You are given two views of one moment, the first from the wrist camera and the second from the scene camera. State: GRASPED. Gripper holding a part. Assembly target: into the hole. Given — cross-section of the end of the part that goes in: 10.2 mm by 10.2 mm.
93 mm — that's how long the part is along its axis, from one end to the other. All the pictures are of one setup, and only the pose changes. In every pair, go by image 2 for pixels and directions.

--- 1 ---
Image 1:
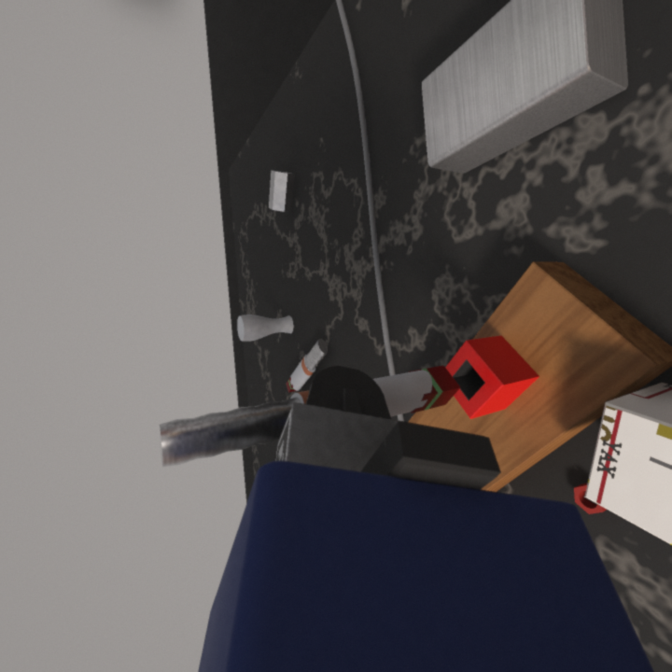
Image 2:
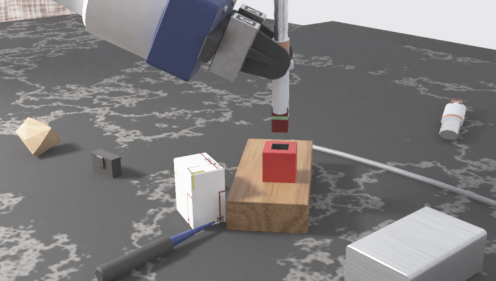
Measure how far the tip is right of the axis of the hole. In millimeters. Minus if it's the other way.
0.0

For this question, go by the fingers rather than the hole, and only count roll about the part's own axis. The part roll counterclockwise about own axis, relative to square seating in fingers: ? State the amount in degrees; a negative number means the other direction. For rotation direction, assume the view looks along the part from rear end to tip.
0

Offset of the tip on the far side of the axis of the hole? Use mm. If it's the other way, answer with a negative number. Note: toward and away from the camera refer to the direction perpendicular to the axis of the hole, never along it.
0.0

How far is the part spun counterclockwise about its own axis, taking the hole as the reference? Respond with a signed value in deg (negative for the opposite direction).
0

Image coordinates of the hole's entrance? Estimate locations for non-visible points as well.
[280, 146]

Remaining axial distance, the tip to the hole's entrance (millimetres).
11.4 mm

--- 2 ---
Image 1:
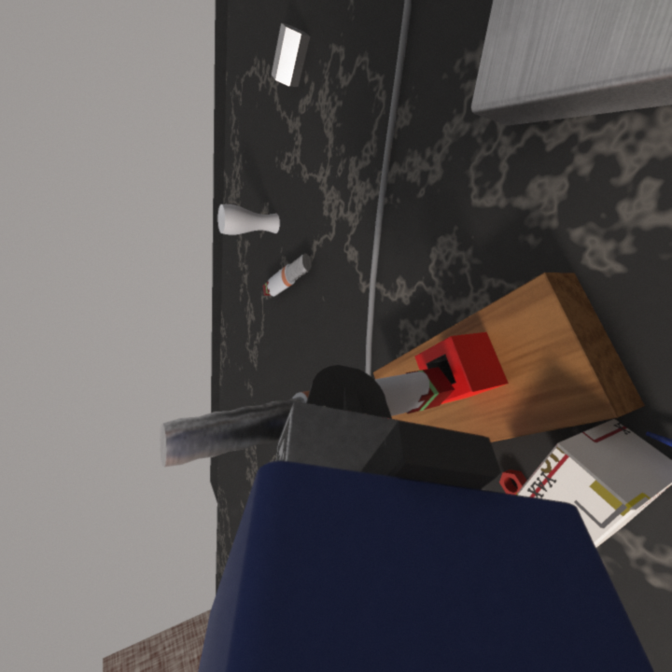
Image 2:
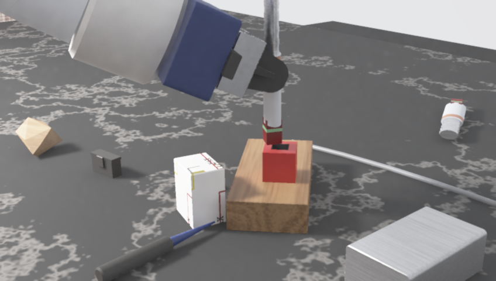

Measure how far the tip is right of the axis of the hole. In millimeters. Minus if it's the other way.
-5.0

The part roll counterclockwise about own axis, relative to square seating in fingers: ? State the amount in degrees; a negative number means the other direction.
-1

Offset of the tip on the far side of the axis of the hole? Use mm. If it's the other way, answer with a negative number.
-0.3

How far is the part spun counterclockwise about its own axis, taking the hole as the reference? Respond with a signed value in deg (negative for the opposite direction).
20

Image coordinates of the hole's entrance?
[280, 146]

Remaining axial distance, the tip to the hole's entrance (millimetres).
3.5 mm

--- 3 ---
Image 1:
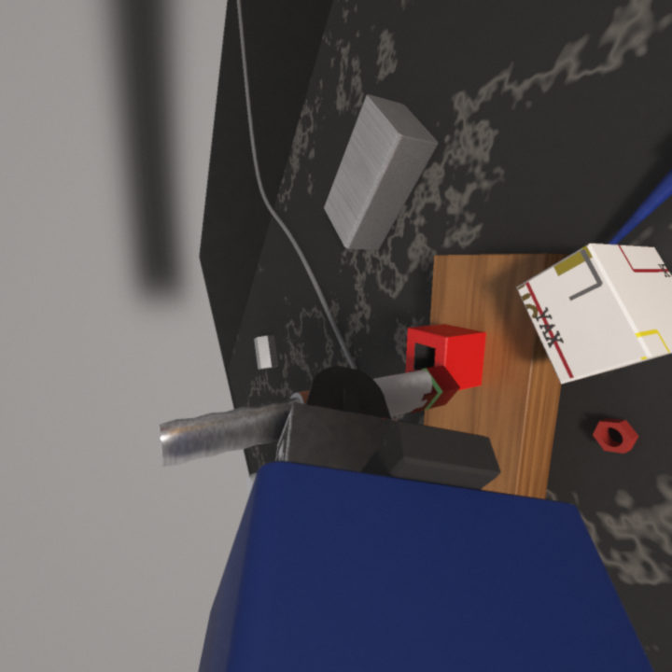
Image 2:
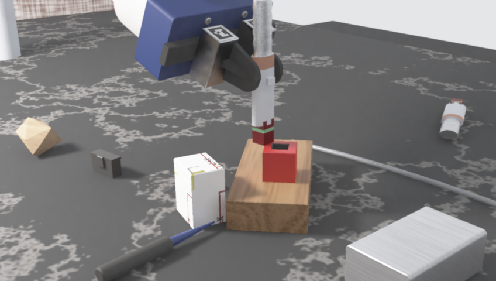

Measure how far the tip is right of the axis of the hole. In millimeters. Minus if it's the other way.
-11.1

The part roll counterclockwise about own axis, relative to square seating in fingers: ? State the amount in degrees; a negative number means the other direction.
0

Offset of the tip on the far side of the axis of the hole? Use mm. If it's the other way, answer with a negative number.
7.6

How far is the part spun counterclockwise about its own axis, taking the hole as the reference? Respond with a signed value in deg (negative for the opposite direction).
-35

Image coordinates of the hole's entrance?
[280, 146]

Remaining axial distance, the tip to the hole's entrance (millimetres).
0.2 mm
